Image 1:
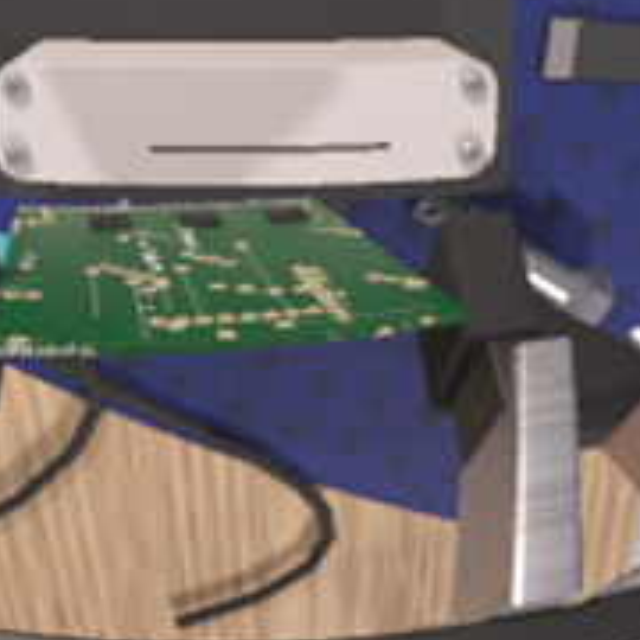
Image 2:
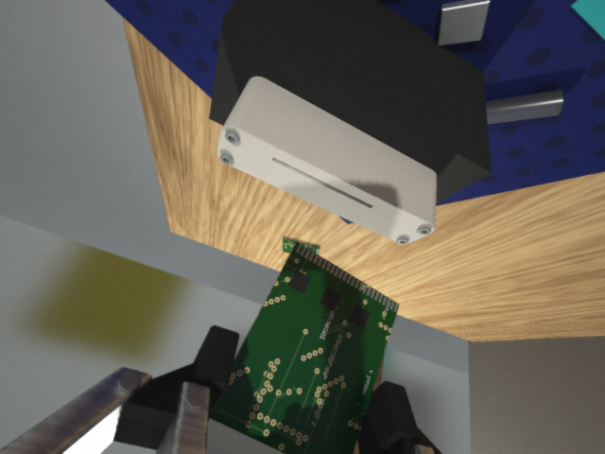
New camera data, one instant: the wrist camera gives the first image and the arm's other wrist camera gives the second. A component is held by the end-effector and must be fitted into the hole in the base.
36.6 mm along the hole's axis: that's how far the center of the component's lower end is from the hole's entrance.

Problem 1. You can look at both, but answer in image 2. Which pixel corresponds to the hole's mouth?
[324, 184]
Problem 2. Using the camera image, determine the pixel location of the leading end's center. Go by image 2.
[349, 274]
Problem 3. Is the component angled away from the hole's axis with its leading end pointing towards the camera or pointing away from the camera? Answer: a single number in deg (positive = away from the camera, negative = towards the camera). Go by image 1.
6
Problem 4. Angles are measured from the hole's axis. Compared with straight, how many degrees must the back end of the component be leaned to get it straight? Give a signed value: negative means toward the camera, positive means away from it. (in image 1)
+6°
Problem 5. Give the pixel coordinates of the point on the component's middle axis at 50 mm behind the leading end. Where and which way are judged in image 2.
[295, 404]
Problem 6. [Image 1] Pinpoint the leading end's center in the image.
[167, 209]
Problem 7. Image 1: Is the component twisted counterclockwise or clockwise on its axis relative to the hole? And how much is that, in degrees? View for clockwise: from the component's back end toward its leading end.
0°
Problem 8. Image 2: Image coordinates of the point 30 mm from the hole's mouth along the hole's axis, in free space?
[308, 241]
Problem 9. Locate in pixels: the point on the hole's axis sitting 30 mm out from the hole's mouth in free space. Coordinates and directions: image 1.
[282, 194]
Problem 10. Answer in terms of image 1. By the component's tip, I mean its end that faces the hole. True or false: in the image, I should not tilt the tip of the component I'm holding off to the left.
True
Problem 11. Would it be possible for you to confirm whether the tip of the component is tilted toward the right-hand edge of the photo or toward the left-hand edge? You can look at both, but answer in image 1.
It is tilted toward the left-hand edge.
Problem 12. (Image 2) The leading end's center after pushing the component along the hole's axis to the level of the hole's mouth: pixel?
[362, 201]
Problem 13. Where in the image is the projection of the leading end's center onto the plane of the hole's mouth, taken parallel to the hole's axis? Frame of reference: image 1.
[176, 153]
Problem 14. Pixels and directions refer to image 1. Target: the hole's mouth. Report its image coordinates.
[271, 150]
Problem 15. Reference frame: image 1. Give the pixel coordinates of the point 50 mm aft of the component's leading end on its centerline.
[214, 303]
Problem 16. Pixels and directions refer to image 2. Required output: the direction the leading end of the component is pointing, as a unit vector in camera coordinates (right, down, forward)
[0.43, -0.81, 0.41]
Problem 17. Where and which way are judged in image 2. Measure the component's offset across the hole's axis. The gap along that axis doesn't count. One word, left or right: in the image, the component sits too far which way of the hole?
right
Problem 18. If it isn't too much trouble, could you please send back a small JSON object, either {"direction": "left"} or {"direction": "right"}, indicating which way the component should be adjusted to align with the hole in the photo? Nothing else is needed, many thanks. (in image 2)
{"direction": "left"}
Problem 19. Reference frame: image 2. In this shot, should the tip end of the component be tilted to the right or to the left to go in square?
It should be tilted to the left.
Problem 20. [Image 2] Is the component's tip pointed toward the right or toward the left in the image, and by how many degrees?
Toward the right, 11°
